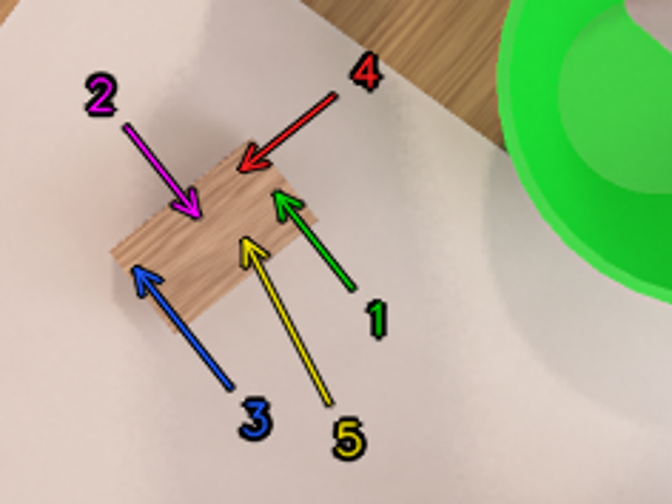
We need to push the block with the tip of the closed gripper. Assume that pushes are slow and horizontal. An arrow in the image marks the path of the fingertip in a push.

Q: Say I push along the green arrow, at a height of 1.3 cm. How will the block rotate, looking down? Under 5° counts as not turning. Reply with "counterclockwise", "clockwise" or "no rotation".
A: counterclockwise
